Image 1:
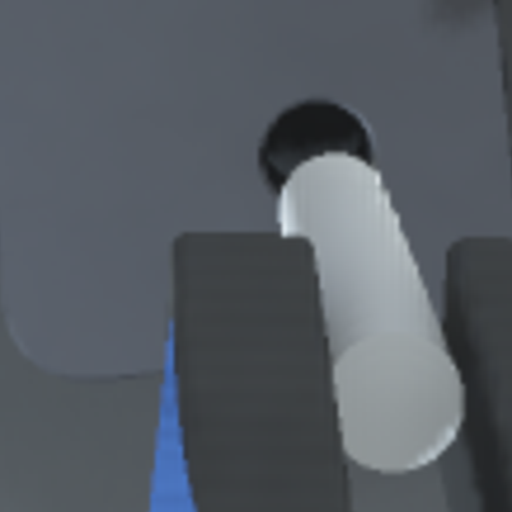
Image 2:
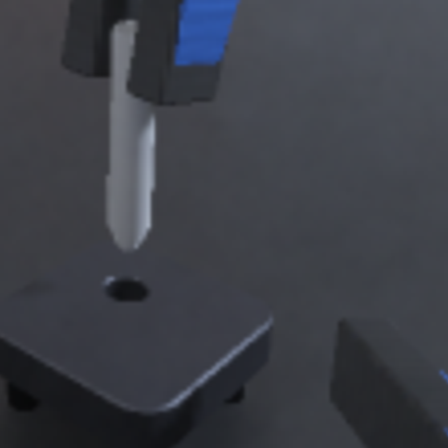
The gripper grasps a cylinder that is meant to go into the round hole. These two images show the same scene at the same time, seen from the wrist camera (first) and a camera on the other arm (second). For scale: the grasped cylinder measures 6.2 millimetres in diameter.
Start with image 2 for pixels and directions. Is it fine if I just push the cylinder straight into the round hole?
Yes. It's lined up and straight, so guide it straight in.
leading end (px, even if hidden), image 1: x=328, y=191
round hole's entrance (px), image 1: x=318, y=157
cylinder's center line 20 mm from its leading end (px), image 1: x=362, y=300
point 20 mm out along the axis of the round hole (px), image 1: x=348, y=256
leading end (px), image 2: x=127, y=245
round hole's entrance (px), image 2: x=126, y=288
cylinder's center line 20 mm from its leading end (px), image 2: x=132, y=122
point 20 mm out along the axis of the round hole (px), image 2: x=130, y=170
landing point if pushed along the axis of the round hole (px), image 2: x=126, y=288
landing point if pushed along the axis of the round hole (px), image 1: x=318, y=157
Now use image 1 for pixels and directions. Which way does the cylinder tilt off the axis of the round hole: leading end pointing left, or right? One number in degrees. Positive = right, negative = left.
-0.1
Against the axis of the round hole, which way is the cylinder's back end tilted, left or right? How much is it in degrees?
0.1 deg right
